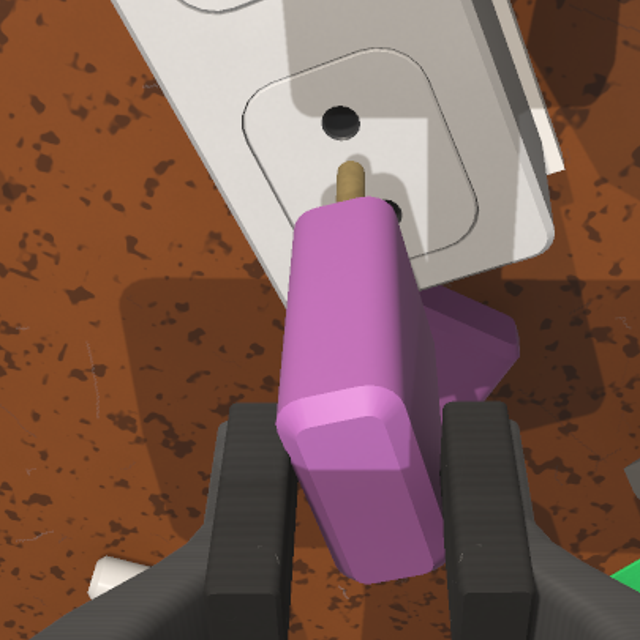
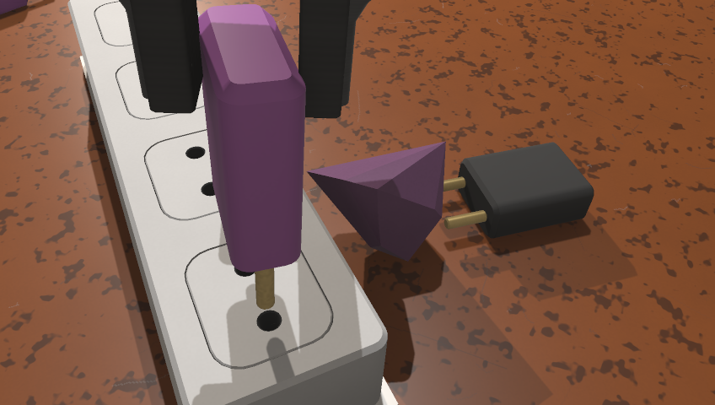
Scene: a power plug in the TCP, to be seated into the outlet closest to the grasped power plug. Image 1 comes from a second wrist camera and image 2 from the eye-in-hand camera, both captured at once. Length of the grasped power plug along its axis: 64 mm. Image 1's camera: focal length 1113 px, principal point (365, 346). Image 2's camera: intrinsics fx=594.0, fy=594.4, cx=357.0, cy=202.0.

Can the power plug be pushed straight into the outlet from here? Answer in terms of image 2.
No. Swing the power plug's rear end 3° left, pivoting on its tip. Twist it 7° counterclockwise, as seen from its rear end. Move the power plug 0.8 mm left and 2.8 mm away from the camera. Then guide it straight in.
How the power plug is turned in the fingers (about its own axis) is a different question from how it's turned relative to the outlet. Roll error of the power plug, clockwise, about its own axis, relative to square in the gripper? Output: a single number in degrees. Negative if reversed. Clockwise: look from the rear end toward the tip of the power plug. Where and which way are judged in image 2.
-15
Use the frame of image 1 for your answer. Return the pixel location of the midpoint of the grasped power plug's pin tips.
(366, 221)
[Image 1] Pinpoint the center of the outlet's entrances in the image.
(362, 170)
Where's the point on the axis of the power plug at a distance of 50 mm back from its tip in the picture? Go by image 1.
(367, 427)
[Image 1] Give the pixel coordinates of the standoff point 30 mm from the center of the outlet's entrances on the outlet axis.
(351, 273)
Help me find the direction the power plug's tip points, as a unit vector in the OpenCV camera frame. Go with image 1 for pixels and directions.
[0.00, -0.62, 0.79]
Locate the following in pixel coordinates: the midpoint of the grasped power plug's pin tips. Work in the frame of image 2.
(257, 273)
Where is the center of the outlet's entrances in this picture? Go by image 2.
(257, 293)
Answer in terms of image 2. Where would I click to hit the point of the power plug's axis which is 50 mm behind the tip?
(249, 105)
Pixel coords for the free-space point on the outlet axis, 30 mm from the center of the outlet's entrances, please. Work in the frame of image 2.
(245, 215)
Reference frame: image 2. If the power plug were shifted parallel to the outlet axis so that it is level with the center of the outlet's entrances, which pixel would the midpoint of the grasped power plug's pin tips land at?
(261, 300)
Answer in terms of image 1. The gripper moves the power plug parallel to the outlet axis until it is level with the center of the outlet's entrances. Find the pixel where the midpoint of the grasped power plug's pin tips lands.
(370, 183)
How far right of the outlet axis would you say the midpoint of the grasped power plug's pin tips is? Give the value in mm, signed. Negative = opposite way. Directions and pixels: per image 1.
1.5
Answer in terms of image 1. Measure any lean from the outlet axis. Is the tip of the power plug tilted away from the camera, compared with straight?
Yes
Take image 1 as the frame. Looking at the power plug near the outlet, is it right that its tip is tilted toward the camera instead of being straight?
No
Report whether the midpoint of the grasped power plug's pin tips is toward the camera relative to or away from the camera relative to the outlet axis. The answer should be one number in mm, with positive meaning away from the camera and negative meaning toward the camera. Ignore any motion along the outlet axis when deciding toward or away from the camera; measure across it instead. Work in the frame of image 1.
2.5
